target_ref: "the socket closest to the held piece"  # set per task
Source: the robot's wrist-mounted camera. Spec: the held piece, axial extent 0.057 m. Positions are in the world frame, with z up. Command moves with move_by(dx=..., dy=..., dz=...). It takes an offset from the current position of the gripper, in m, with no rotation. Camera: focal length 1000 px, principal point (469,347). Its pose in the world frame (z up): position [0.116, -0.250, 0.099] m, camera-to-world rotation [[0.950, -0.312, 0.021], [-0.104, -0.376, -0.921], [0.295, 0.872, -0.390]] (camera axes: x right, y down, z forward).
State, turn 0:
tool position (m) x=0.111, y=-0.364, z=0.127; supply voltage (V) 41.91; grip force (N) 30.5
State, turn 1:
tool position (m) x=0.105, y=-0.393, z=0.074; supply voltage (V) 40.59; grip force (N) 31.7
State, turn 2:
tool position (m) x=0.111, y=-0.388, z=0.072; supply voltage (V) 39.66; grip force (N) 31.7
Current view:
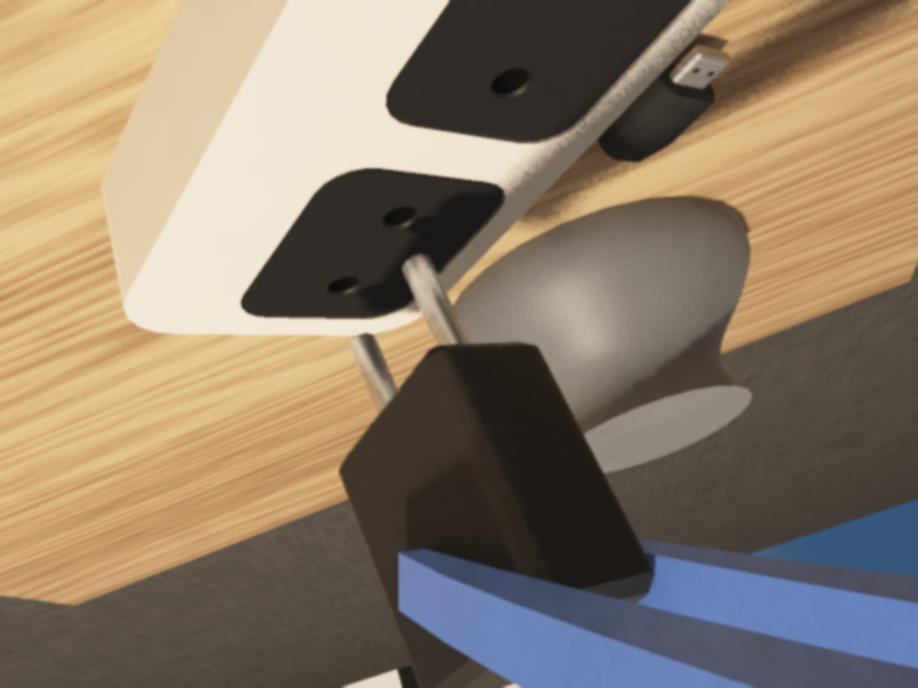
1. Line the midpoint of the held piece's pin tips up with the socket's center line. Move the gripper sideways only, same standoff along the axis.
move_by(dx=0.000, dy=0.001, dz=0.000)

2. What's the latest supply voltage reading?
39.66 V
